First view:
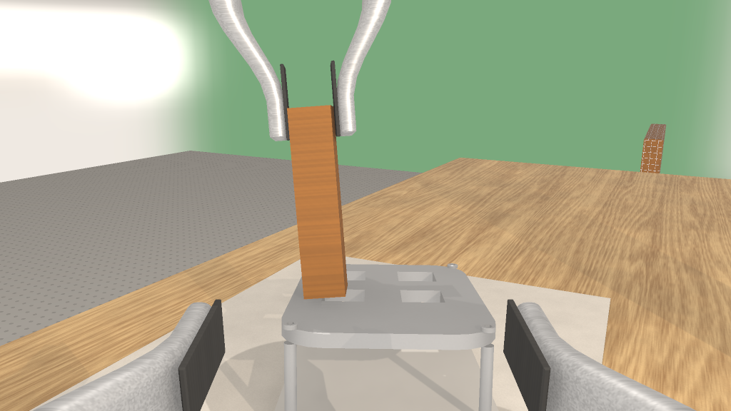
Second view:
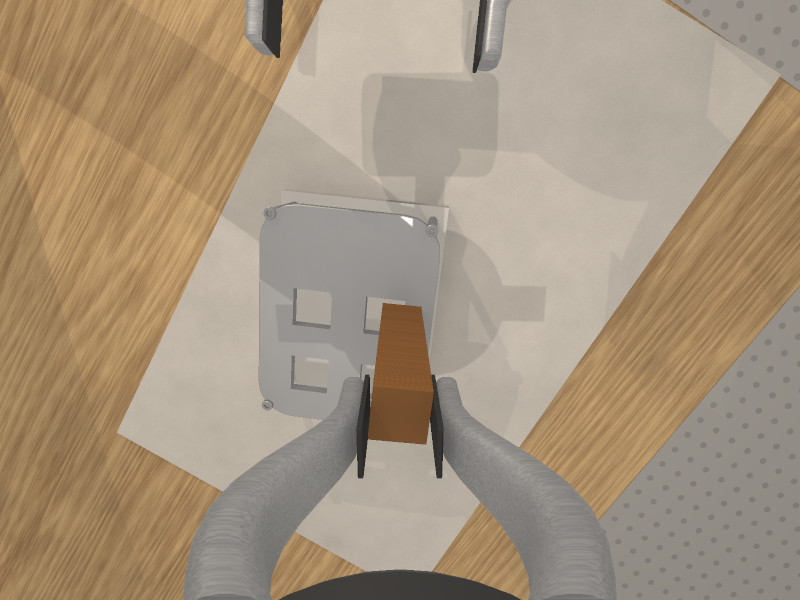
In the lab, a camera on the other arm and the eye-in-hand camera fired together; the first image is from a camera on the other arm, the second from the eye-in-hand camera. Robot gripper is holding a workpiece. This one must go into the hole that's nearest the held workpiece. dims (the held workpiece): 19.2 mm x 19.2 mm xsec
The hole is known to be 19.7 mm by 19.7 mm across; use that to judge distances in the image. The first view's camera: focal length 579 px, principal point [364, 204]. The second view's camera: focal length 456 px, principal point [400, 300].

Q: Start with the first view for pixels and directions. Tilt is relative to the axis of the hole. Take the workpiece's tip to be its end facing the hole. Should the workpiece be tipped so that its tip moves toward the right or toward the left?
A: Its tip should move toward the left.

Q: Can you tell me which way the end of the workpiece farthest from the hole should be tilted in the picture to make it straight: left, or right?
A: Right

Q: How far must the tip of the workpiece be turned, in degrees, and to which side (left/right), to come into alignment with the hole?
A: 5 degrees, left

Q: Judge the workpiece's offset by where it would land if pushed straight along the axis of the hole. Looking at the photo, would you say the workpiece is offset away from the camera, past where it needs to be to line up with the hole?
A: Yes

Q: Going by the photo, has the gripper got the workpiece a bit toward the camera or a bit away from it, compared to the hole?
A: A bit away from the camera, 2.1 mm.

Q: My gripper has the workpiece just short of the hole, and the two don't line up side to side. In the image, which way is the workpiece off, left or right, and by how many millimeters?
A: Left, 8.2 mm
